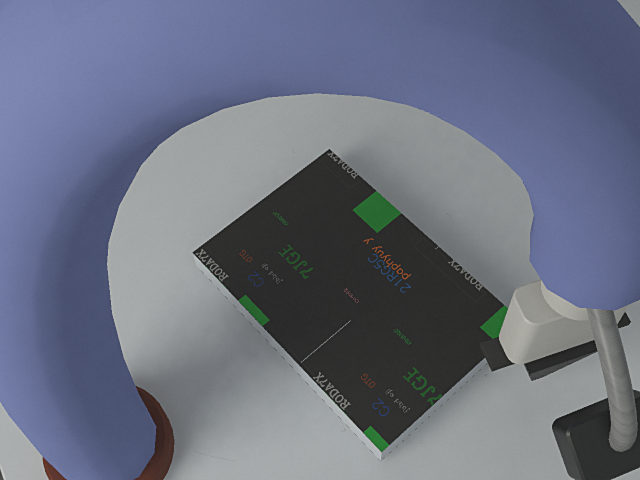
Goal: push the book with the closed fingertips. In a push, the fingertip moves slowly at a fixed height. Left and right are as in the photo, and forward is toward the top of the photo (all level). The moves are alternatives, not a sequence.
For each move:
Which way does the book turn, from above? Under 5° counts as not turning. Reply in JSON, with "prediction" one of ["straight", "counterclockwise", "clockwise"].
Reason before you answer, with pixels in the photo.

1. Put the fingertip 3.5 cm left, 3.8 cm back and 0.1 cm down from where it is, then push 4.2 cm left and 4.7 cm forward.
Center of mass: (353, 292)
Path: (490, 427) to (426, 365)
The line of the push goes through the center of mass.
That leaves almost no lever to turn it.
Answer: {"prediction": "straight"}

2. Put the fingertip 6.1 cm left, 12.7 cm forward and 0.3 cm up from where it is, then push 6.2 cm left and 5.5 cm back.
Center of mass: (353, 292)
Path: (438, 223) to (361, 287)
Looking along the push, its line passes 0.2 cm left of the center of mass.
That leaves almost no lever to turn it.
Answer: {"prediction": "straight"}
